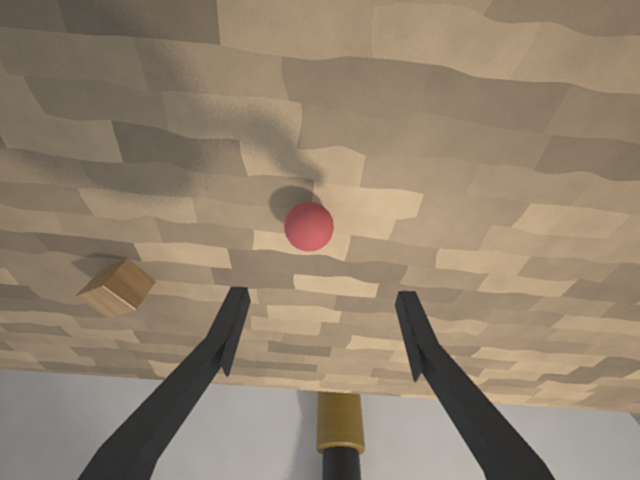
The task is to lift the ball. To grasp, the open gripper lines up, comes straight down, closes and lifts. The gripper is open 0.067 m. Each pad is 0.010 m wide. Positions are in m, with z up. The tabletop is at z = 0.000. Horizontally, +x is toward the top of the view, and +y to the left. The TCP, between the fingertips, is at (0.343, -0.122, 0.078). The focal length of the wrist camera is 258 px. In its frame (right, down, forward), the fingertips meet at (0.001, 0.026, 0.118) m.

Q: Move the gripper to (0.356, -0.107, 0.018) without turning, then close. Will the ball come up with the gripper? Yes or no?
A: No
